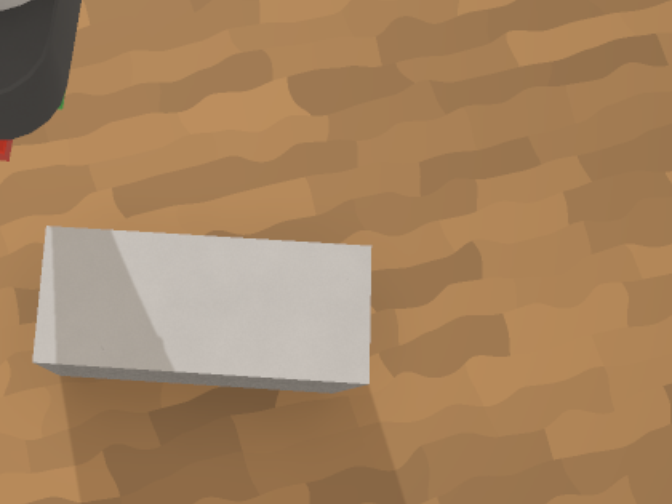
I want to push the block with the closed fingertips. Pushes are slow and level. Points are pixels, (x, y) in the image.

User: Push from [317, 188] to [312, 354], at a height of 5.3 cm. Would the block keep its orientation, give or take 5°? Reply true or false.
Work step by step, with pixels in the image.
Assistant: In the image, it goes mostly down.
The center of mass is at [201, 316]. Projected to the push's height, it's at [203, 305].
The push's line passes right of the center of mass.
Pushing down, right of the center of mass, turns it clockwise.
Answer: false
